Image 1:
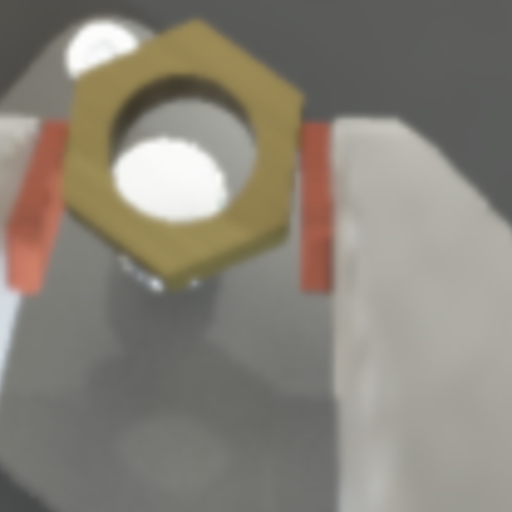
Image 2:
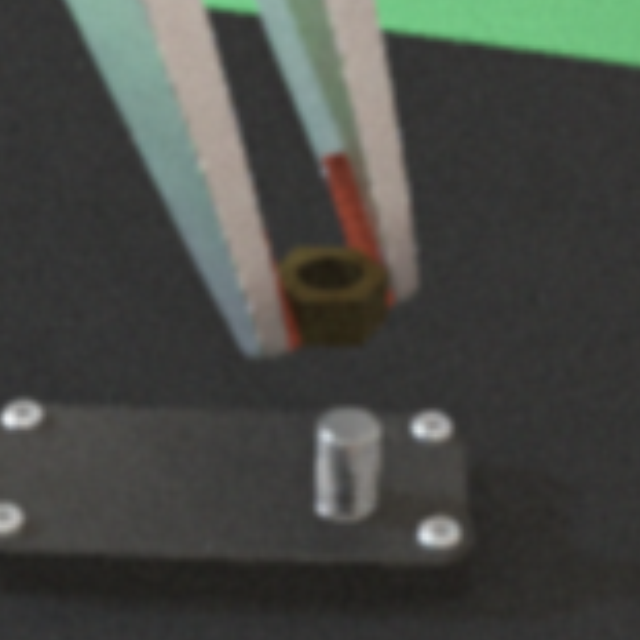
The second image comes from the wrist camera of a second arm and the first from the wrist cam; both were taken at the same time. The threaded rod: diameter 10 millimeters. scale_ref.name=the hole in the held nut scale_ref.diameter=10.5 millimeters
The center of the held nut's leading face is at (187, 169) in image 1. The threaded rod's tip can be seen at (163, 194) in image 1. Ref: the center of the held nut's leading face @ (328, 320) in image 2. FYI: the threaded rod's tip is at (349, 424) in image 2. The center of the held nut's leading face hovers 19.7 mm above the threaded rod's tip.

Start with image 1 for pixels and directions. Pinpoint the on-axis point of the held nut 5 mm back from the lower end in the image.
(184, 156)
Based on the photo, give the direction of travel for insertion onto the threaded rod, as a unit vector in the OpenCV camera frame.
[0.00, 0.27, 0.96]
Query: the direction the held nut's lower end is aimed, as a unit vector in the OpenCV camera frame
[0.01, 0.22, 0.98]
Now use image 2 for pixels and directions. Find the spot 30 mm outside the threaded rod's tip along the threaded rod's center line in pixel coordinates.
(357, 267)
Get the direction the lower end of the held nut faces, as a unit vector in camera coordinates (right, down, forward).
[0.06, 0.87, 0.50]
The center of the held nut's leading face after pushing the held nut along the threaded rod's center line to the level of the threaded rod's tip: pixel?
(324, 422)
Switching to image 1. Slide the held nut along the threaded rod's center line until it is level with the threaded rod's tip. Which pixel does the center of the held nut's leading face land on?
(196, 229)
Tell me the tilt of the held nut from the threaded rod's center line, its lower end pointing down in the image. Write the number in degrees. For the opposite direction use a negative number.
-3
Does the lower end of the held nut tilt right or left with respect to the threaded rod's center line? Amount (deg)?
0°
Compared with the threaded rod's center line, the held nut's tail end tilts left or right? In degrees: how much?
0°
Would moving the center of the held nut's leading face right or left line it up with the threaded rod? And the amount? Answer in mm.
Left, 2.8 mm
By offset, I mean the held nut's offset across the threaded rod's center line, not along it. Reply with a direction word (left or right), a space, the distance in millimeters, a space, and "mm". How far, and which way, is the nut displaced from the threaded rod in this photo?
right 2.8 mm
